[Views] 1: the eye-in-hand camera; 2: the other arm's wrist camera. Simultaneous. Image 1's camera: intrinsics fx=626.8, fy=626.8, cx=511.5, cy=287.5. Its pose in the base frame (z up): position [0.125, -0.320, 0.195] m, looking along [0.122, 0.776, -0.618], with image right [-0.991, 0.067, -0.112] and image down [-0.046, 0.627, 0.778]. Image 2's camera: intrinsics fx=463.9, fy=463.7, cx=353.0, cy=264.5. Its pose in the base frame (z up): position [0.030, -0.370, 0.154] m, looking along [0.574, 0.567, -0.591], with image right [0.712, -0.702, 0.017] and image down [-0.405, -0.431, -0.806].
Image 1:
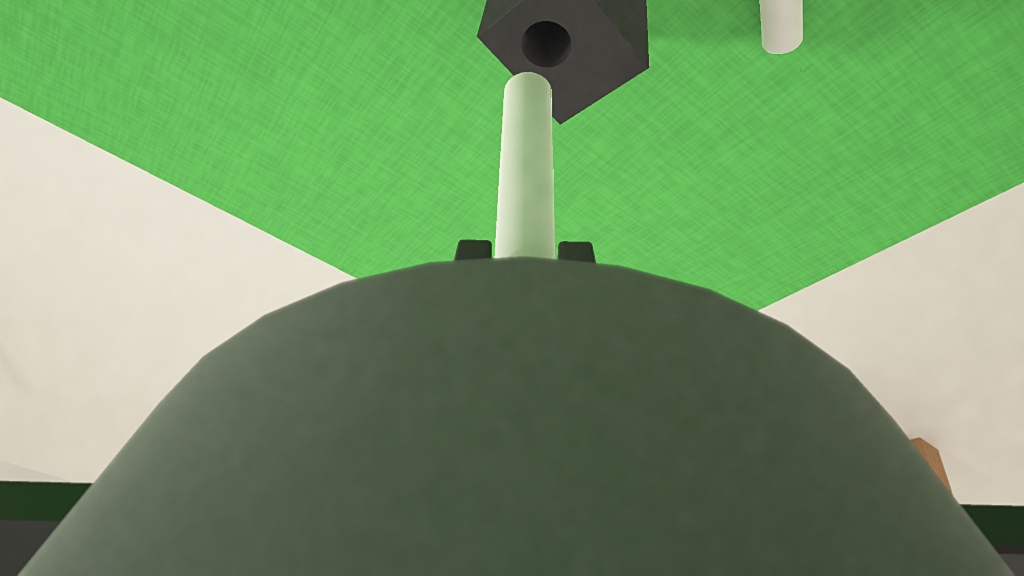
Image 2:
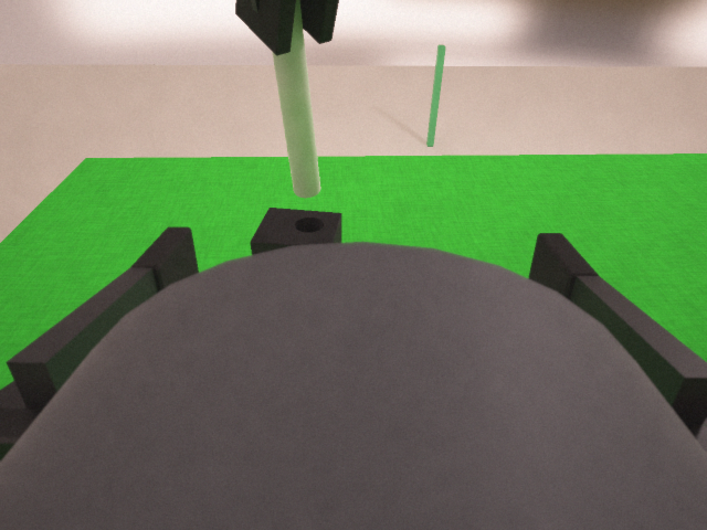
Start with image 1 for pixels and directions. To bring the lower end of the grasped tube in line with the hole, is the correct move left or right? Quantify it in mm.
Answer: right, 2.8 mm

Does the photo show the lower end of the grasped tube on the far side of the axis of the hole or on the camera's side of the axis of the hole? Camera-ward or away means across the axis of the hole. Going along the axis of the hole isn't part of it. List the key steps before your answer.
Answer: Image 1: leading end at x=527, y=90, hole at x=546, y=44
Image 2: leading end at x=307, y=191, hole at x=309, y=224
Let g be the gap along the axis, d the offset away from image 1's camera, and s the offset to the right in image 1
s ≈ -2.8 mm
In image 1 it looks 11.0 mm out along the axis: 0.51 g + 0.86 d + 0.01 s = 11.0
In image 2 it looks 14.1 mm out along the axis: 0.86 g + 0.45 d - 0.25 s = 14.1
Solving: g = 12.9 mm, d = 5.2 mm
Answer: far side
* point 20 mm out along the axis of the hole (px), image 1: x=539, y=91
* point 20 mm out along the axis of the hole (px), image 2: x=307, y=182
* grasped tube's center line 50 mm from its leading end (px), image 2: x=291, y=69
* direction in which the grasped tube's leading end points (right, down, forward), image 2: [0.05, 0.78, 0.63]
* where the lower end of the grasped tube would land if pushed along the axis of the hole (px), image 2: x=308, y=217
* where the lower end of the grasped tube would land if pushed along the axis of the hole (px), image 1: x=532, y=61

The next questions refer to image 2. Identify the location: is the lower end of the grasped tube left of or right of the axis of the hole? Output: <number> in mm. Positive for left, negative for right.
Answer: 0.1

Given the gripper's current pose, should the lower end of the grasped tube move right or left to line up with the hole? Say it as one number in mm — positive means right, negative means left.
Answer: 0.1

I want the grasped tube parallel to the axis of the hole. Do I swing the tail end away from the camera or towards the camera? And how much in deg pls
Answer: away, 2 degrees

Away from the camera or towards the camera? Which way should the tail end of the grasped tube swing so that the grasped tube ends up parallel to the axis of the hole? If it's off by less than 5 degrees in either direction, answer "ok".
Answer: ok
